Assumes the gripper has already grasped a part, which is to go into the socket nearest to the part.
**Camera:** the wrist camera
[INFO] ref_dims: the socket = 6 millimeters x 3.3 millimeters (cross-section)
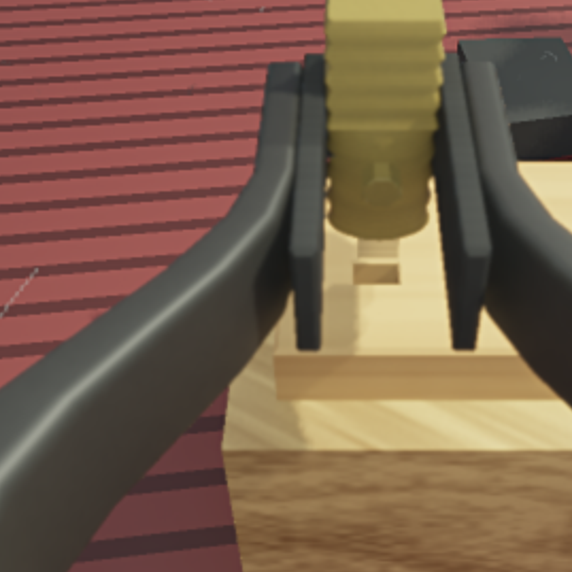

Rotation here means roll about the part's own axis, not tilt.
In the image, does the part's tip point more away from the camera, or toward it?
away
